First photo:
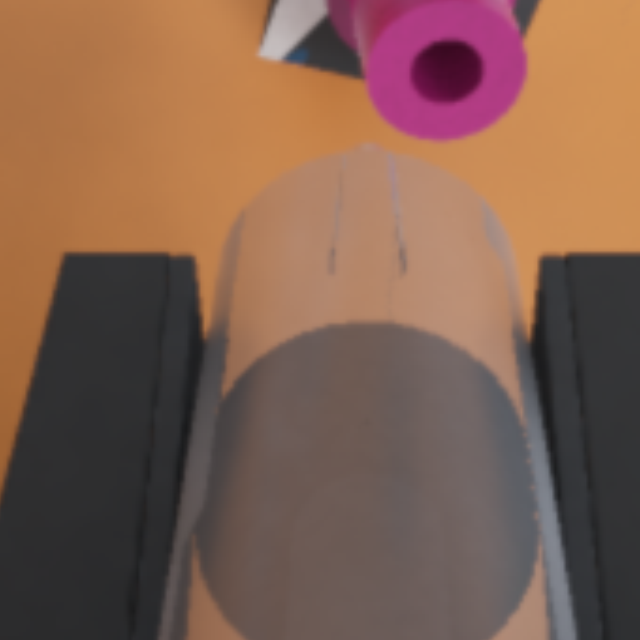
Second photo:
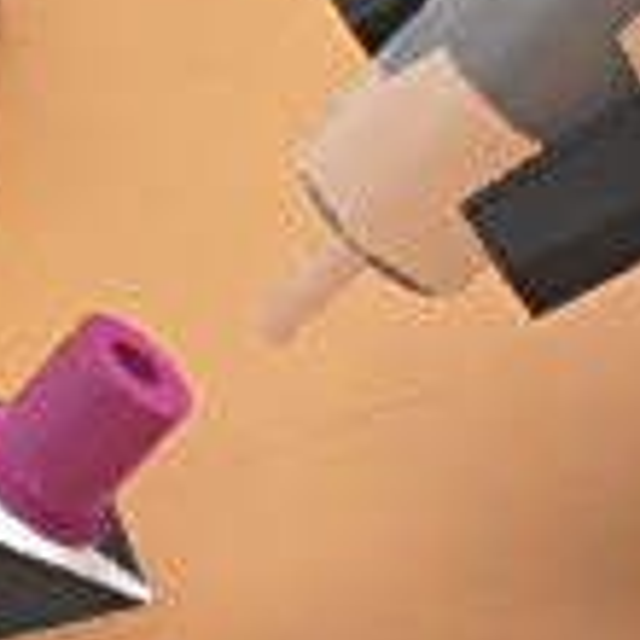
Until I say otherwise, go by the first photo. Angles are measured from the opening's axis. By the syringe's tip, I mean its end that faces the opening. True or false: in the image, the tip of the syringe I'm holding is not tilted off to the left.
True

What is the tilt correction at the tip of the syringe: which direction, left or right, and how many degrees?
Left, 5°

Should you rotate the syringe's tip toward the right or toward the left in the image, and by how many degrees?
Toward the left, 5°

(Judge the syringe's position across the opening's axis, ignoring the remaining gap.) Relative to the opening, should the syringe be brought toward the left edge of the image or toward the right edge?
It should be brought toward the right edge.

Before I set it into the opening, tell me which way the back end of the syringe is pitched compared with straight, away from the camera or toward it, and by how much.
Toward the camera by 9°

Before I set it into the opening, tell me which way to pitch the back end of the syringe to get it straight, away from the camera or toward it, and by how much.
Away from the camera by 9°

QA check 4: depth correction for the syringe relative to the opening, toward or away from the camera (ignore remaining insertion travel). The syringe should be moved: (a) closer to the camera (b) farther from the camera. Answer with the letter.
b

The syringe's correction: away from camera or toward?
Away from the camera.

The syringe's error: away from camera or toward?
Toward the camera.
